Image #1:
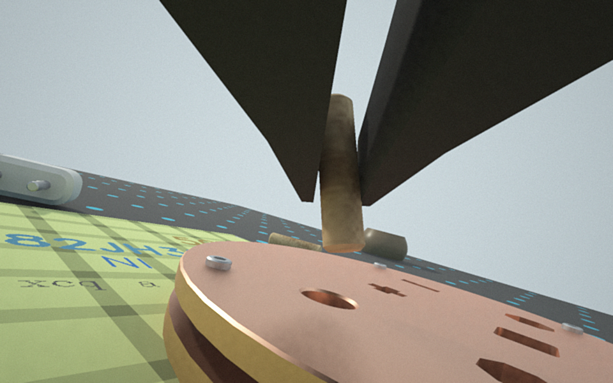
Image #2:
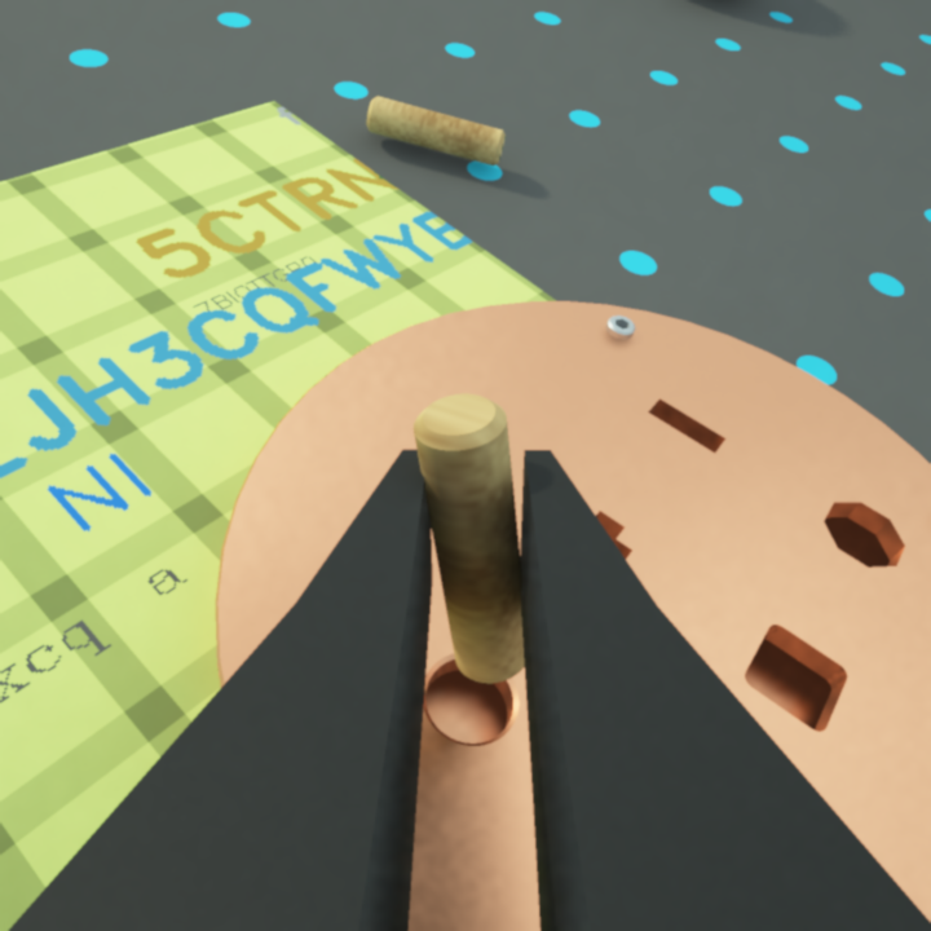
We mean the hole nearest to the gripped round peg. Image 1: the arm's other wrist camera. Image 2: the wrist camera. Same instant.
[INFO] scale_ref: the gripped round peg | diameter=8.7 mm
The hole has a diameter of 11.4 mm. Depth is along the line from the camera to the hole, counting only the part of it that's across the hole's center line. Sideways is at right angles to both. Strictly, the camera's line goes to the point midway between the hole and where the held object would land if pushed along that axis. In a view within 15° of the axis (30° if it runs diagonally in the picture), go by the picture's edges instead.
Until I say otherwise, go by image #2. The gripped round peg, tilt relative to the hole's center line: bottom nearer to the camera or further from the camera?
nearer
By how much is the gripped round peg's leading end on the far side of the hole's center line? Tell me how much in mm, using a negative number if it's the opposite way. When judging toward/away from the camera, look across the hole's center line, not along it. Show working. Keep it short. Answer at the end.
Image #2: bottom at (492, 657), hole at (470, 697)
Image #1: bottom at (344, 251), hole at (328, 297)
Let g be the gap along the axis, d the offset away from image #2's camera, and s the offset to the right in image #2
s ≈ 0.5 mm
In image #2 it looks 5.1 mm out along the axis: 0.44 g + 0.9 d - 0.01 s = 5.1
In image #1 it looks 9.7 mm out along the axis: 0.98 g + 0.22 d - 0.05 s = 9.7
Solving: g = 9.7 mm, d = 0.9 mm
Answer: 0.9
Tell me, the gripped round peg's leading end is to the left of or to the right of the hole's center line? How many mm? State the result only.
right, 0.5 mm
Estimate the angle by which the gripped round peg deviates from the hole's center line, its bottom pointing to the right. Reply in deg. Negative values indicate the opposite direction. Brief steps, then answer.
Bottom at (492, 657)
30 mm back along its center line: (464, 454)
If it were straight, that would be at (559, 507)
The difference has a component of 110.7 px to the left
At about 10.79 px/mm, that's 110.7 / 10.79 = 10.3 mm
Its top leans asin(10.3 / 30) = 20° that way, so its bottom points to the right
Answer: 20
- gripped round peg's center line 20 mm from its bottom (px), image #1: (337, 160)
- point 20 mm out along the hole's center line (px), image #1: (352, 202)
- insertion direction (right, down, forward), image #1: [-0.25, 0.97, -0.05]
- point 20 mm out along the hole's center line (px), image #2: (503, 620)
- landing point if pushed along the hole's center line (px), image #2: (477, 692)
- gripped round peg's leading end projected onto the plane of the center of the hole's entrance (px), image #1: (332, 297)
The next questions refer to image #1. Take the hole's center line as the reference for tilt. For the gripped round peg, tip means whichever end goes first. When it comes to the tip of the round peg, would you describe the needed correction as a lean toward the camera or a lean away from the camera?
Away
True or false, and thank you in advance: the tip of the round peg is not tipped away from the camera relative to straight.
True
